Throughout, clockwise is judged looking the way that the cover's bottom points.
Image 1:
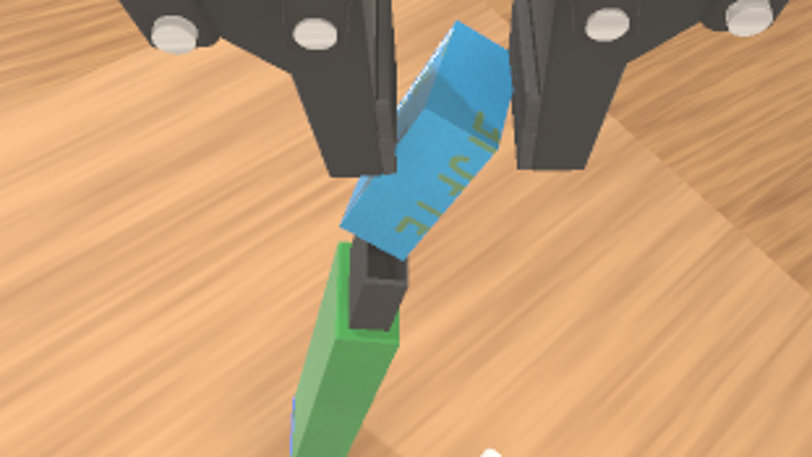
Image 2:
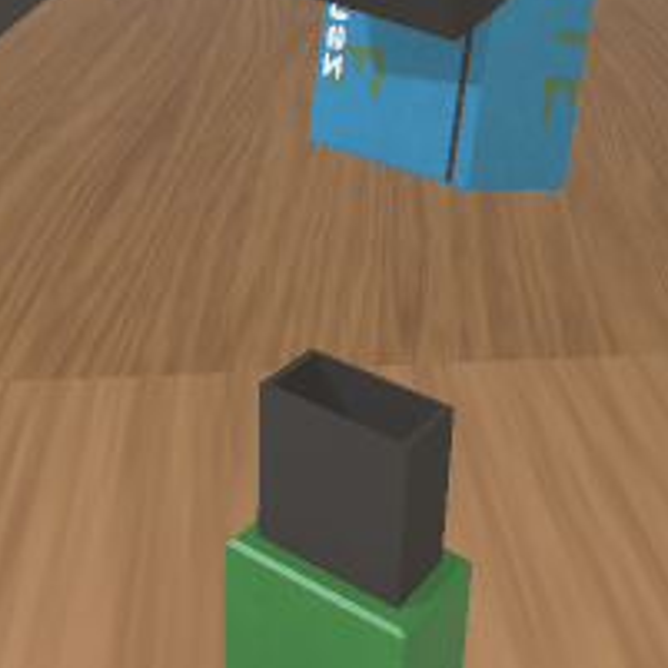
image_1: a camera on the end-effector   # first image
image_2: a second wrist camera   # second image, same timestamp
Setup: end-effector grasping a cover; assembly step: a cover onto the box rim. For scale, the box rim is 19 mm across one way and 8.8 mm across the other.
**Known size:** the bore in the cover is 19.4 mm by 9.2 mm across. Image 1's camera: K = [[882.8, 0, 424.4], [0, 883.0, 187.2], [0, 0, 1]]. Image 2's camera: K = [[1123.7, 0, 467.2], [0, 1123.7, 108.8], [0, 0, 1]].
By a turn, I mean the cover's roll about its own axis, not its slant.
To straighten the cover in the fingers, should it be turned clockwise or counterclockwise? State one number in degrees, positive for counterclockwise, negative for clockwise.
16
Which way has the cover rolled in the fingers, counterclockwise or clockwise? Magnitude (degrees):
Clockwise, 16 deg
